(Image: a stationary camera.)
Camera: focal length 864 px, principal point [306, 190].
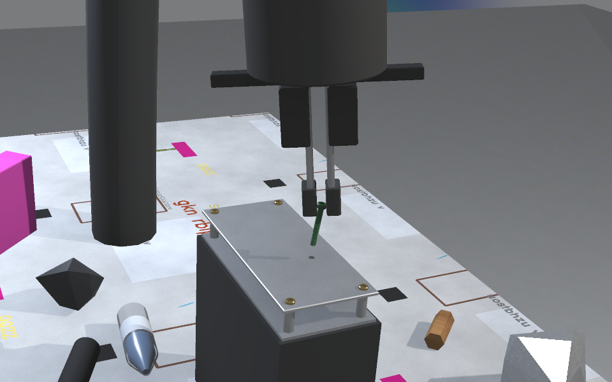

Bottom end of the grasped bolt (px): [312, 244]
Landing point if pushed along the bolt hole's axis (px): [311, 259]
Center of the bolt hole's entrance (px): [311, 257]
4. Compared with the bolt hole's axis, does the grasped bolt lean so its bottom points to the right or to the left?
Left
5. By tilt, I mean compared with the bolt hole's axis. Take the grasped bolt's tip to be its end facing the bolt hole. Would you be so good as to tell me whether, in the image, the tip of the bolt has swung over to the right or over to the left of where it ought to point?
It has swung 7.2° over to the left.
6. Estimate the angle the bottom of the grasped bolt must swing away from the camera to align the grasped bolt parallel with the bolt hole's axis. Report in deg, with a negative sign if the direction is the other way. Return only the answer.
-1.7
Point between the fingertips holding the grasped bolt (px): [321, 210]
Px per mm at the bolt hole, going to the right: 2.0
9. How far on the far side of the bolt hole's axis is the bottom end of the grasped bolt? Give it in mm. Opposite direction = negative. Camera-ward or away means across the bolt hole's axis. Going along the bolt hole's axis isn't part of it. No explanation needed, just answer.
-2.0
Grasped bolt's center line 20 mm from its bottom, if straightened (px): [315, 208]
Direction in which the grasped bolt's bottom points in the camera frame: [-0.19, 0.88, 0.43]
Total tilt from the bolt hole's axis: 7.4°
